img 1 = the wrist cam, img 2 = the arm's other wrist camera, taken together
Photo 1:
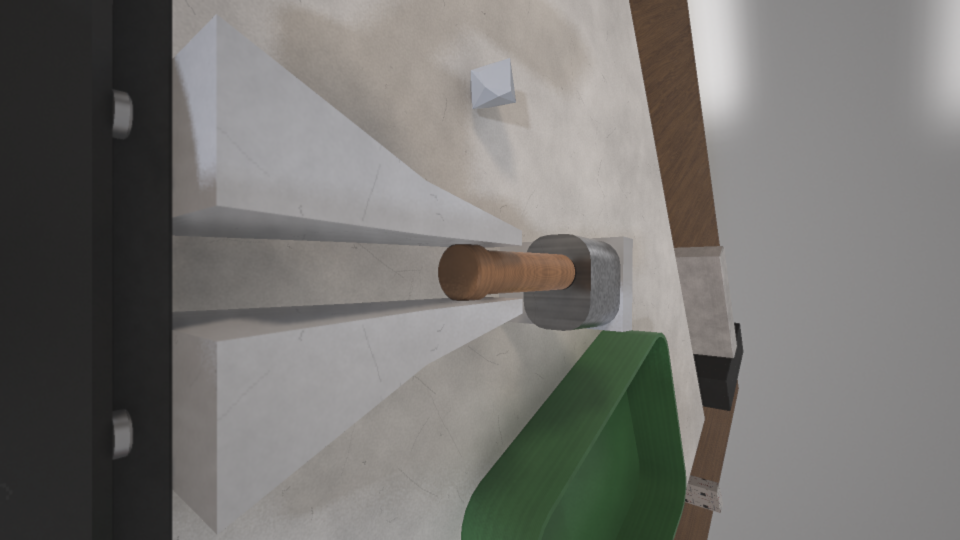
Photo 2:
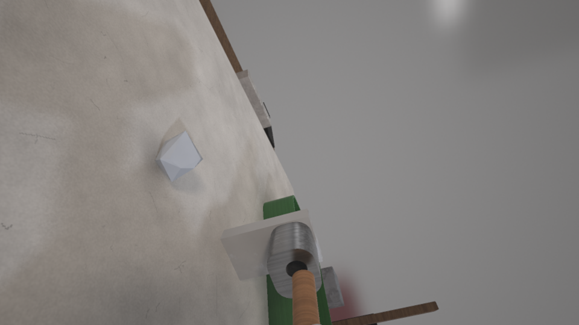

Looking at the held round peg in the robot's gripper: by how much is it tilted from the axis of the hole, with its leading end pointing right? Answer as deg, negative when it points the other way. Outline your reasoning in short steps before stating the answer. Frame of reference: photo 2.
Leading end at (303, 278)
20 mm back along its center line: (305, 315)
If it were straight, that would be at (305, 314)
The difference has a component of 0.6 px right
At about 2.33 px/mm, that's 0.6 / 2.33 = 0.3 mm
Its tail end leans asin(0.3 / 20) = 1° that way, so its leading end points left
Final answer: -1
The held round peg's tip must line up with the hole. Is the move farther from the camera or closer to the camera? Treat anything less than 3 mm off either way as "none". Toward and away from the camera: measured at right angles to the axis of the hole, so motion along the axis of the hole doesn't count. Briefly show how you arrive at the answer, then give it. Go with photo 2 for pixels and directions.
Photo 2: leading end at (303, 278), hole at (296, 269)
Photo 1: leading end at (558, 271), hole at (560, 272)
Let g be the gap along the axis, d the offset away from photo 2's camera, and s the offset to the right in photo 2
s ≈ 3.2 mm
In photo 2 it looks 4.2 mm out along the axis: 0.68 g + 0.73 d - 0.01 s = 4.2
In photo 1 it looks -0.3 mm across the axis (down is positive): 0.98 d + 0.18 s = -0.3
Solving: g = 7.2 mm, d = -0.9 mm
Final answer: none
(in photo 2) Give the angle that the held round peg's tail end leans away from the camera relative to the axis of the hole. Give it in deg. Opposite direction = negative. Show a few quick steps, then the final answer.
If it were straight, the held round peg would be seen about 45° from end-on
It's seen about 47° from end-on
Its tail end leans 47 - 45 = 2° farther from the camera, so its leading end points closer to the camera
Final answer: 2
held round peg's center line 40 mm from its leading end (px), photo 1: (479, 272)
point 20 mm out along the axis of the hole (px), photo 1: (528, 270)
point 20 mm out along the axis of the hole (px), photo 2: (297, 301)
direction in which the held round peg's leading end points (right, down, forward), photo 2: [-0.01, -0.39, 0.92]
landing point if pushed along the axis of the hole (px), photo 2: (302, 267)
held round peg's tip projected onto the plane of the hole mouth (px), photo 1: (569, 272)
